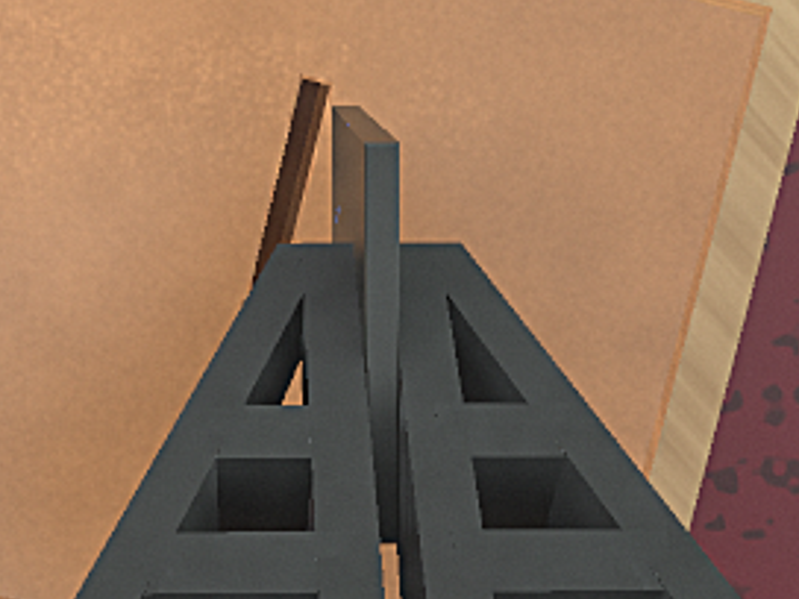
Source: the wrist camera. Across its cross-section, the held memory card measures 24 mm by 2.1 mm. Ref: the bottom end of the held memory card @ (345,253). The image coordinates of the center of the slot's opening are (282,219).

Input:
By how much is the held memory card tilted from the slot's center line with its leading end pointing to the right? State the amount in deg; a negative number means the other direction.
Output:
0.8
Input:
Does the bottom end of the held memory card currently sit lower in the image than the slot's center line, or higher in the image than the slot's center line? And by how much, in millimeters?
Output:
lower, 1.7 mm
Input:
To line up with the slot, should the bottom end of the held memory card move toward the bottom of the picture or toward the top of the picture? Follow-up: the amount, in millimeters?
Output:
up, 1.7 mm
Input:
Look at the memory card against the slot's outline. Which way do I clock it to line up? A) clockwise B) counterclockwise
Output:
A
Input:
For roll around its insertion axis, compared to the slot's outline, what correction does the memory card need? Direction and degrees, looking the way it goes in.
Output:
Clockwise 14.2°
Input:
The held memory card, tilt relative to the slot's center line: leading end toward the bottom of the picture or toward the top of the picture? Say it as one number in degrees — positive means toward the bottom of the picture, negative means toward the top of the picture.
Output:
-1.0
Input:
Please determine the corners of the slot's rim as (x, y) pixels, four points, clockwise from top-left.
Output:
(302,78), (330,85), (262,359), (234,352)
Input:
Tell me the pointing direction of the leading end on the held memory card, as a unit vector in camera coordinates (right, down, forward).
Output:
[0.00, -0.07, 1.00]
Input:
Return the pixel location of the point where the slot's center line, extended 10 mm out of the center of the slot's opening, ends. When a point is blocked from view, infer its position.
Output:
(287,235)
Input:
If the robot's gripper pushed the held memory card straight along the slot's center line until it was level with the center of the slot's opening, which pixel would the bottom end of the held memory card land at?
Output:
(337,239)
